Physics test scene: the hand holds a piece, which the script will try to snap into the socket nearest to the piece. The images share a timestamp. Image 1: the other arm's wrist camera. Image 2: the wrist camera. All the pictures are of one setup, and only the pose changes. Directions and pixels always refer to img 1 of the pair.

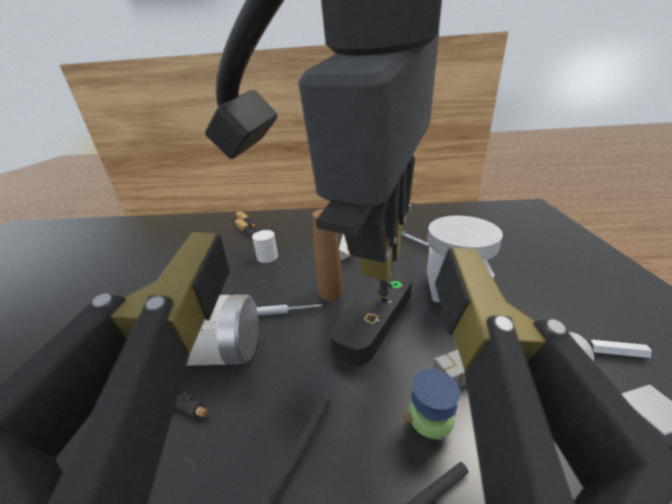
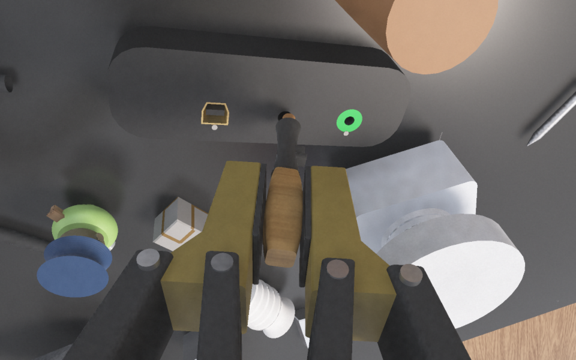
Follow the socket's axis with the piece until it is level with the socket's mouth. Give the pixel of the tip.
[383, 299]

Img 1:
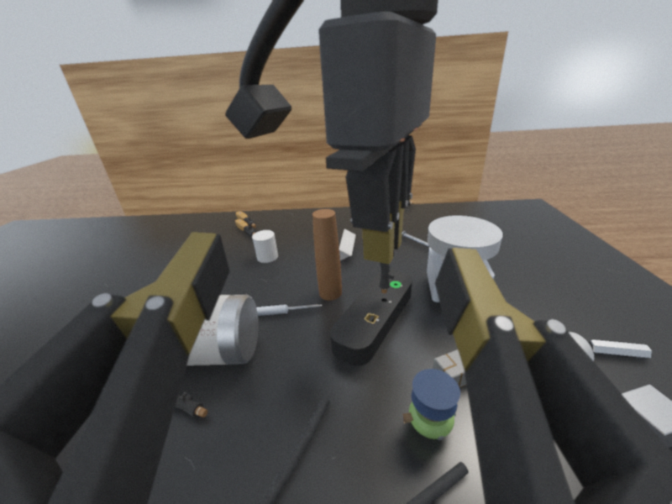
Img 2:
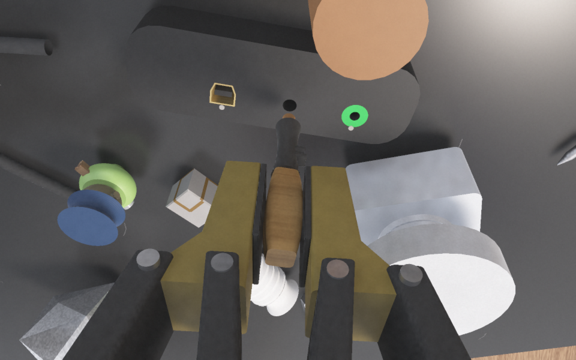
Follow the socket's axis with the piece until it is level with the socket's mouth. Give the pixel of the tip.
[384, 300]

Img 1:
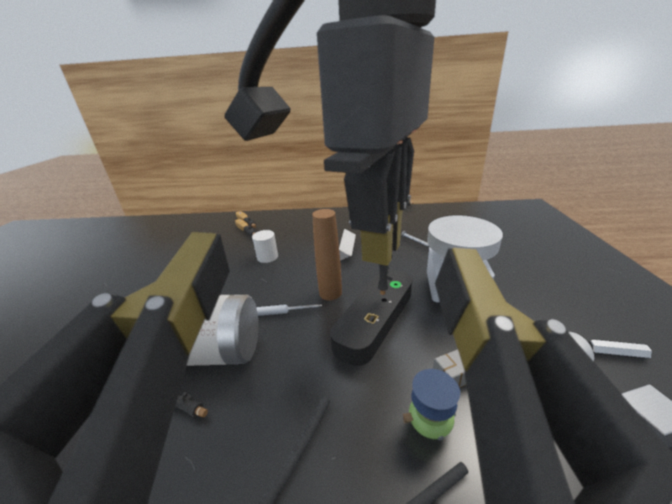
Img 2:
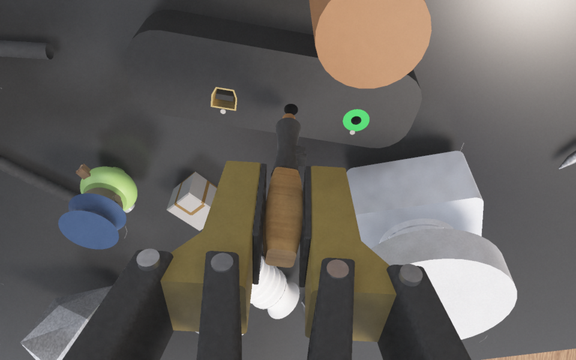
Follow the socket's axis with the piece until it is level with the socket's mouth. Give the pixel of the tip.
[382, 300]

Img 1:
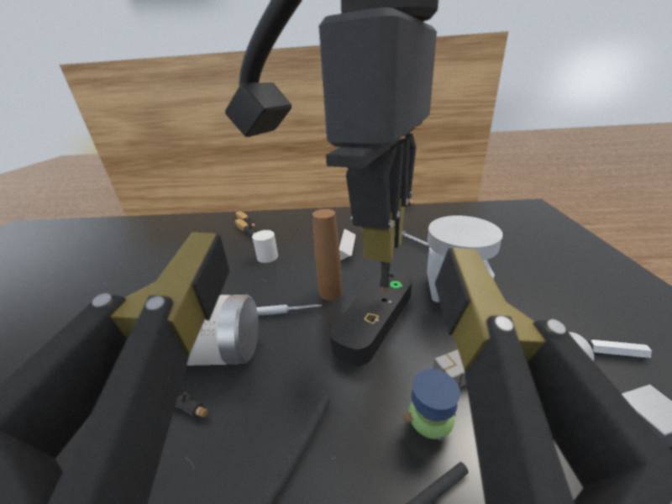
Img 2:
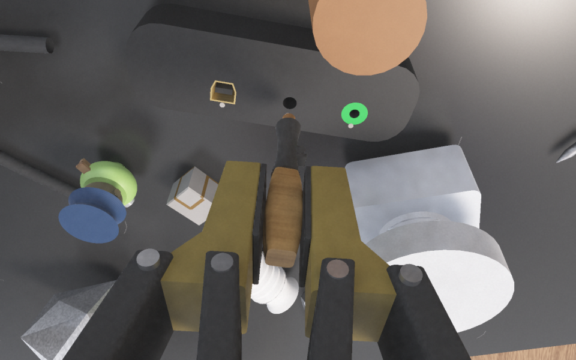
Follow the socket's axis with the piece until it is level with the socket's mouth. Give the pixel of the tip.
[384, 300]

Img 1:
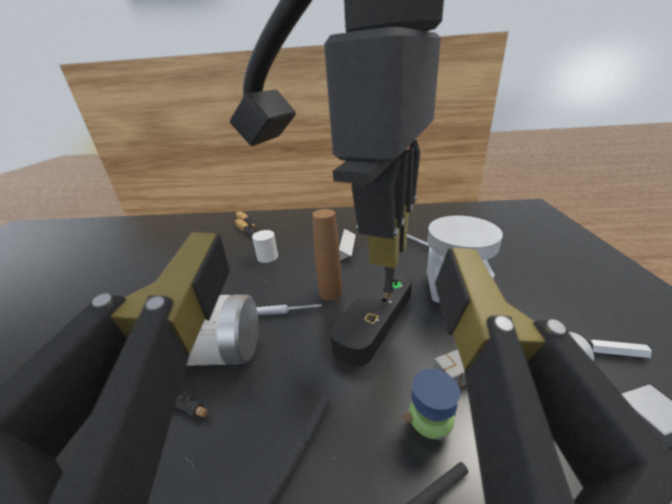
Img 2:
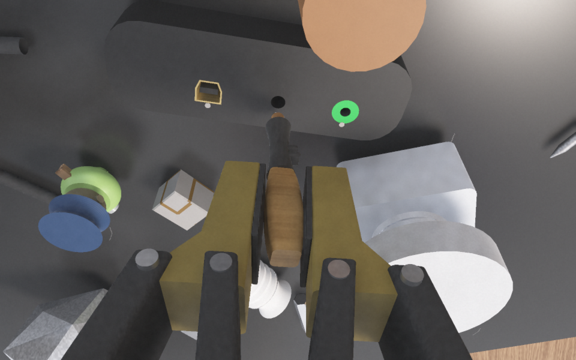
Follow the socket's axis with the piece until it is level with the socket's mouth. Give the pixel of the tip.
[387, 301]
